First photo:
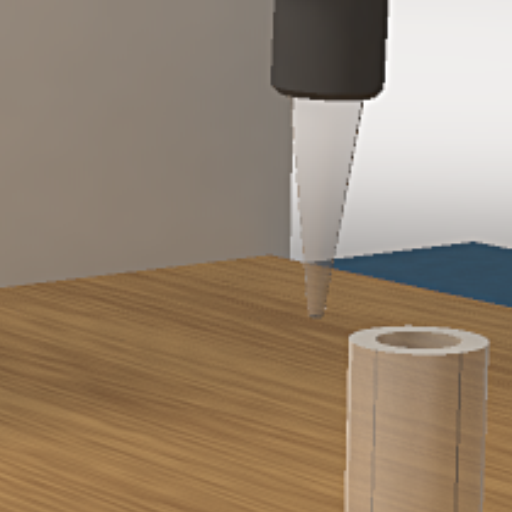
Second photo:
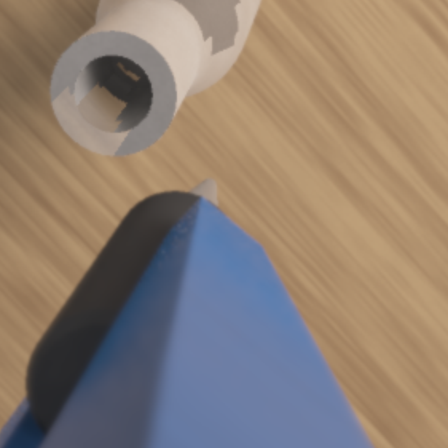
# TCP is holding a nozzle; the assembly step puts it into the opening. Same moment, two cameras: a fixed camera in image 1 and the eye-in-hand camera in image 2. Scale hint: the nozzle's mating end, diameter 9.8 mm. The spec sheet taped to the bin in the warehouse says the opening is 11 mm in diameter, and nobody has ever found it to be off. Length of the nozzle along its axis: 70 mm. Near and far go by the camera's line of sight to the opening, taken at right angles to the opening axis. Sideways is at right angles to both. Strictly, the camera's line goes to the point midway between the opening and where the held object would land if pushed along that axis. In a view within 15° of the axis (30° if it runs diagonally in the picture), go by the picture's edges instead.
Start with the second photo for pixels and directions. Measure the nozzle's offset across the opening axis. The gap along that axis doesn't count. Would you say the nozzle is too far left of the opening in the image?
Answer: No

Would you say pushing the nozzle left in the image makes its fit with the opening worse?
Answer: No

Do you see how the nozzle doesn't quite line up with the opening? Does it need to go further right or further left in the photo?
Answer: It needs to go further left.

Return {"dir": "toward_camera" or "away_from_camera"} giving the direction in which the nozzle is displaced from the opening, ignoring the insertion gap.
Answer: {"dir": "away_from_camera"}
